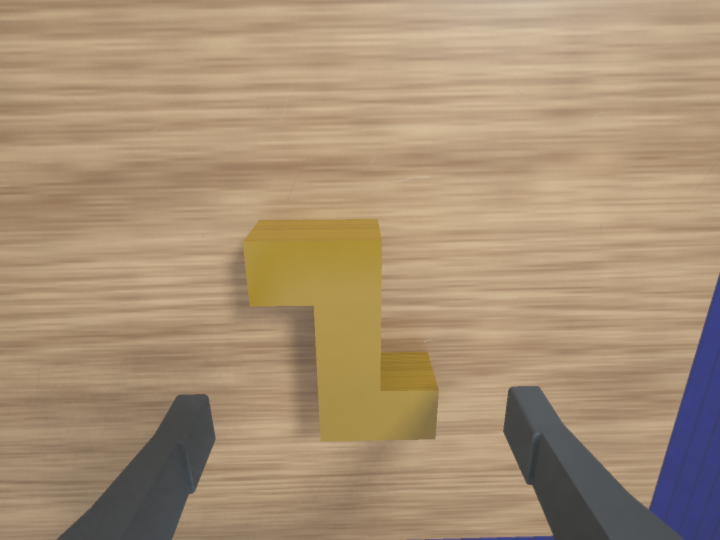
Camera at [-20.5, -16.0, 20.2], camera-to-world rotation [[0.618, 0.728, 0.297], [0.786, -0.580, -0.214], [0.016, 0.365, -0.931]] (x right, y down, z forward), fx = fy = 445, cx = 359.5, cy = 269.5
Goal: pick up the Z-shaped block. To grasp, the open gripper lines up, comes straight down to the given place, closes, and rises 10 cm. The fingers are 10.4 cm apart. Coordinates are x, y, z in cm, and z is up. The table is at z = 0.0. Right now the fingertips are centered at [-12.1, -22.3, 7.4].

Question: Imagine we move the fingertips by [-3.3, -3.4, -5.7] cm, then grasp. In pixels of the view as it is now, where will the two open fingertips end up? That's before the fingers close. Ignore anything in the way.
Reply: [146, 327] and [368, 322]

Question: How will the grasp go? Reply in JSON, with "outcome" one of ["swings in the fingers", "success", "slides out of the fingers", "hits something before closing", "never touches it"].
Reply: {"outcome": "hits something before closing"}
